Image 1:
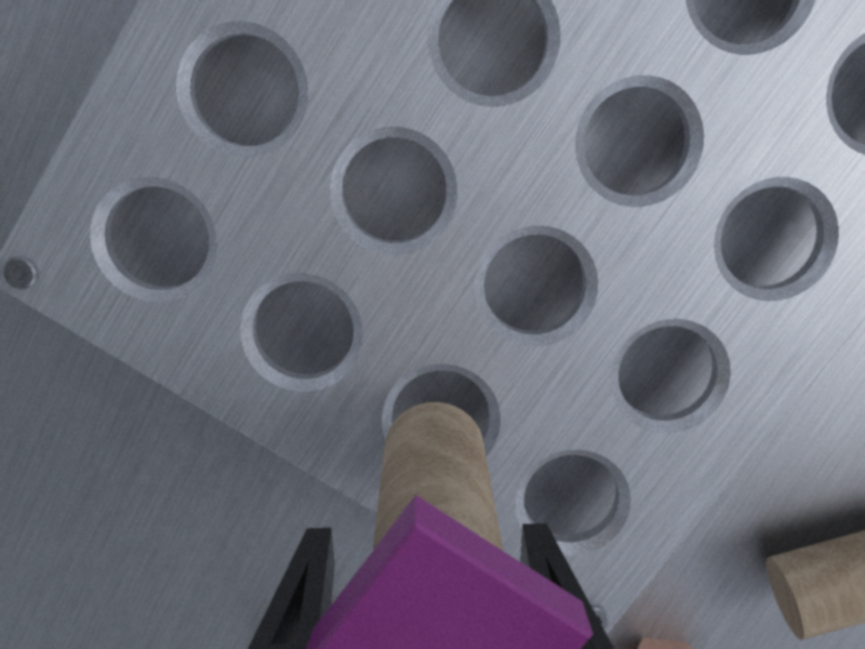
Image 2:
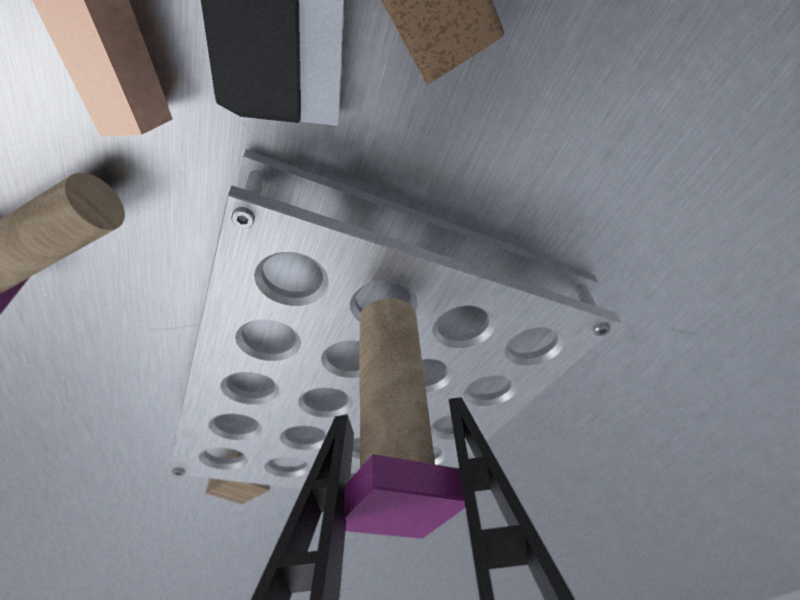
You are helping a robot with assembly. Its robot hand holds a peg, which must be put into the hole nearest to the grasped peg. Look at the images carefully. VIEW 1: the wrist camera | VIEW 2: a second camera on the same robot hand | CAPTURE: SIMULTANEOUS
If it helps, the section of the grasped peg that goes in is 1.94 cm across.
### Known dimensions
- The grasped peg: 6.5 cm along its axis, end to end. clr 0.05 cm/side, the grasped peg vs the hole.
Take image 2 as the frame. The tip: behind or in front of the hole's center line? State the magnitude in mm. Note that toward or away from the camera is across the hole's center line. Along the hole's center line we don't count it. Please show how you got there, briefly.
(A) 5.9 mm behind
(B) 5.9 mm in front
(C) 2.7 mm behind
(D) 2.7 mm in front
Image 2: tip at (388, 318), hole at (383, 305)
Image 1: tip at (434, 449), hole at (441, 420)
Let g be the gap along the axis, d the offset away from image 2's camera, and s the offset to the right in image 2
s ≈ 1.3 mm
In image 2 it looks 4.5 mm out along the axis: 0.71 g + 0.7 d = 4.5
In image 1 it looks 5.4 mm out along the axis: 0.36 g - 0.91 d - 0.2 s = 5.4
Solving: g = 9.0 mm, d = -2.7 mm
Final answer: D
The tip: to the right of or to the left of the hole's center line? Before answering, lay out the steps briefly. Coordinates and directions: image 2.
Tip at (388, 318), hole at (383, 305)
Gap along the axis ≈ 9.0 mm
Pushed straight in, it lands at (387, 300)
Its miss has a component of 3.6 px to the right
Scale that way ≈ 2.8 px/mm
Offset = 3.6 / 2.8 = 1.3 mm
Final answer: Right
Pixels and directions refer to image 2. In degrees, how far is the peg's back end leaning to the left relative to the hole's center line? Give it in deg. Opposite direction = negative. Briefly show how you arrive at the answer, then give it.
Tip at (388, 318)
50 mm back along its center line: (397, 458)
If it were straight, that would be at (396, 458)
The difference has a component of 0.8 px to the right
At about 3.83 px/mm, that's 0.8 / 3.83 = 0.2 mm
Its back end leans asin(0.2 / 50) = 0° that way
Final answer: 0
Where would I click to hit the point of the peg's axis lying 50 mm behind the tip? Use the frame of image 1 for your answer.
(439, 591)
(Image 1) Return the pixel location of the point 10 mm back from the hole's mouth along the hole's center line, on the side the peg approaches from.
(442, 439)
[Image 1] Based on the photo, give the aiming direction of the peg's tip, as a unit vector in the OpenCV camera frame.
[-0.01, -0.25, 0.97]
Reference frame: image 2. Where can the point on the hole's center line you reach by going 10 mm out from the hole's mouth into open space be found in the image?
(384, 326)
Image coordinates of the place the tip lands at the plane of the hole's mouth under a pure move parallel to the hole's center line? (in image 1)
(433, 432)
